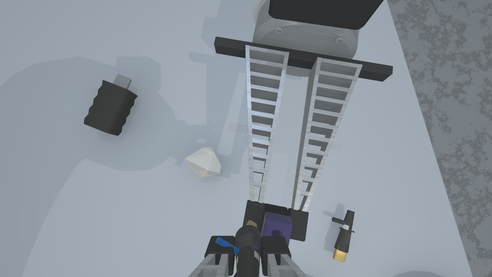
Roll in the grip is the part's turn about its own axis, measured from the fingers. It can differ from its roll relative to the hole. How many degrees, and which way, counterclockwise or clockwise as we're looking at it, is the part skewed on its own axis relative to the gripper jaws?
31 degrees clockwise
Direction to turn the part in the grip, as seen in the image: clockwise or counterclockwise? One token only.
counterclockwise
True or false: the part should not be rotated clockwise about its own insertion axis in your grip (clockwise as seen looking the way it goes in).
True
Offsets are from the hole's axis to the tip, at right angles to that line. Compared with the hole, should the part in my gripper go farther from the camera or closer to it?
It should go farther from the camera.
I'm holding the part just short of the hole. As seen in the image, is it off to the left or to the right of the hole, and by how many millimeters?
To the left, 13 mm
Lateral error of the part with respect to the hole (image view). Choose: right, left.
Left
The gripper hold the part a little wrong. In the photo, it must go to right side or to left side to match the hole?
Right side
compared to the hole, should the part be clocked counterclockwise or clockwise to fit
counterclockwise
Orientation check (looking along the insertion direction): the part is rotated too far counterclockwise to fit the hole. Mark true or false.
False
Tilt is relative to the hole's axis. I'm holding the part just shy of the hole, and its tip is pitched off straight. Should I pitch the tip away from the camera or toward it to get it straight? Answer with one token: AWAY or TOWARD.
TOWARD
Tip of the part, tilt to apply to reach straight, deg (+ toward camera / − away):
4°
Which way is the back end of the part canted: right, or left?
It's canted right.
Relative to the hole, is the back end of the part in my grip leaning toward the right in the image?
Yes
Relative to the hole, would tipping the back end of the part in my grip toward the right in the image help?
No
